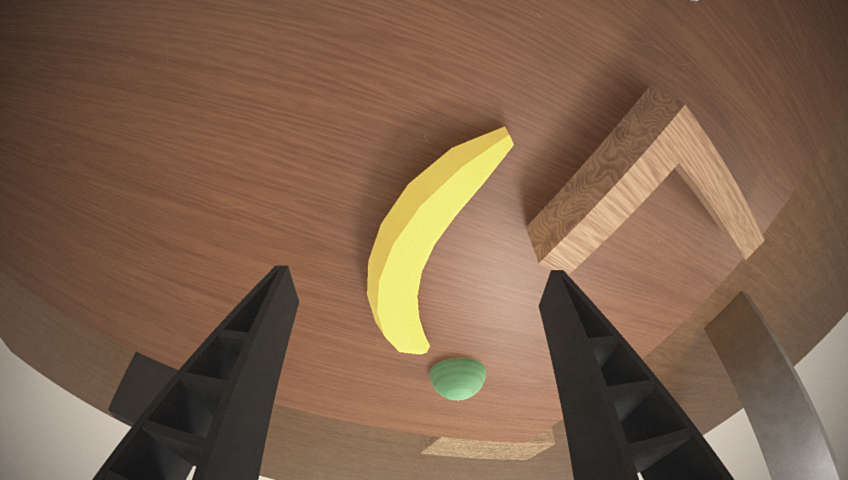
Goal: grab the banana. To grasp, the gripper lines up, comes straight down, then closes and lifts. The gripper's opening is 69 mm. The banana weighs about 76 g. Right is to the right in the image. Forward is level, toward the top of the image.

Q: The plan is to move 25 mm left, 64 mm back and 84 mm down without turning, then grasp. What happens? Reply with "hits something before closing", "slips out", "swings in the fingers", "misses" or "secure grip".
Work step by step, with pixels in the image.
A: Open fingertips: (319, 259) and (438, 261)
Their height above the table: 8 mm
Way in: clear.
The fingers overlap it by 18 mm from their tips.
Width at the pads: 31 mm
Once gripped, the pads press on it about 5° from head-on.
Weight: about 76 g
Center of mass: (410, 268), 8 mm horizontally from the middle of where it's gripped
The pads can hold that.
Answer: secure grip

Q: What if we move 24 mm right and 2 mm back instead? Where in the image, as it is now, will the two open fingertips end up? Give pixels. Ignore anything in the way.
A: (380, 292) and (615, 291)

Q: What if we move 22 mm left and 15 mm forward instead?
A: (208, 240) and (470, 245)

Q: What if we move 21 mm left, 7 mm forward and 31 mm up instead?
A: (172, 354) and (484, 380)
